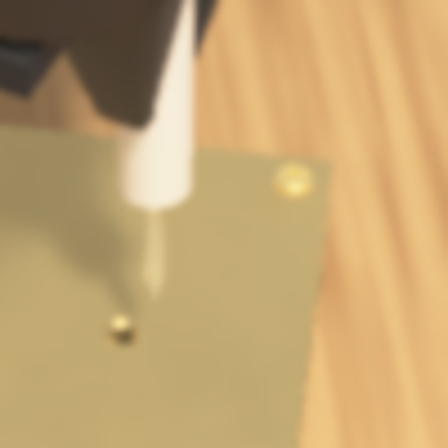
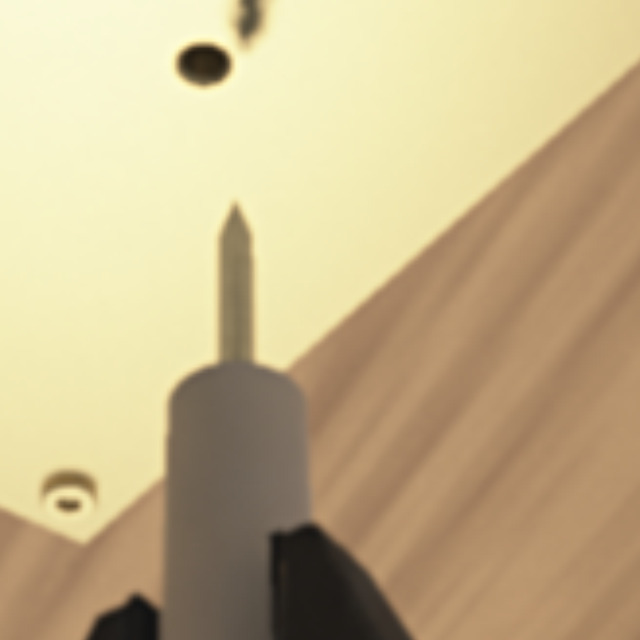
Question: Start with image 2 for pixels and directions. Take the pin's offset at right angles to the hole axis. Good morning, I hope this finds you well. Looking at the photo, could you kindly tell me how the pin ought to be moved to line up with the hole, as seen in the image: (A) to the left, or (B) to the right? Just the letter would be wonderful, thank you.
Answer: A
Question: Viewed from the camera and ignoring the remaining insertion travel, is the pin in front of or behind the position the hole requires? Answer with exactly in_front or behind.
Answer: behind
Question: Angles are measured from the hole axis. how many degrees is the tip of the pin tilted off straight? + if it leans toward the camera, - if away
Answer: -2°
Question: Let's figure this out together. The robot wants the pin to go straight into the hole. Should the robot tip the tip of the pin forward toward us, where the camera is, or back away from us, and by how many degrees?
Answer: Forward toward us, 2 degrees.
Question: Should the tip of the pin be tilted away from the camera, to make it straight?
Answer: No
